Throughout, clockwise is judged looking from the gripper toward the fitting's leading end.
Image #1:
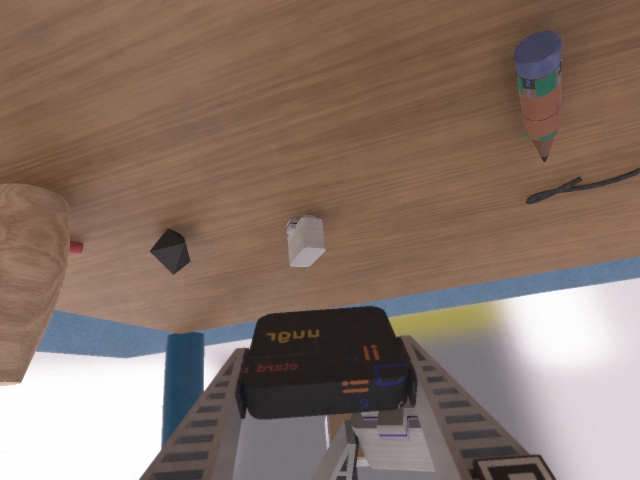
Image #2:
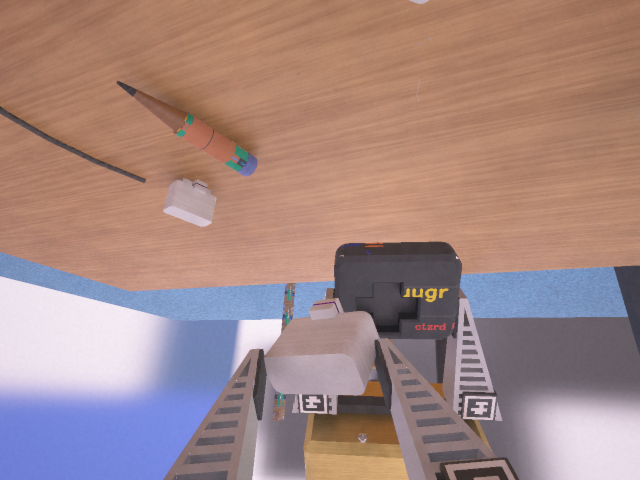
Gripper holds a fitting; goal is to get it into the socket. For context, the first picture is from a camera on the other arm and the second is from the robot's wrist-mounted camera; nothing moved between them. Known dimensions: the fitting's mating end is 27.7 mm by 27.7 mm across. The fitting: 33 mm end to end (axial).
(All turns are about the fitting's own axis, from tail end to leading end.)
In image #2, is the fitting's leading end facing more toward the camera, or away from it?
away
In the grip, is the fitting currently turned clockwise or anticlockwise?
anticlockwise
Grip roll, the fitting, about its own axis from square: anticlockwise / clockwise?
anticlockwise
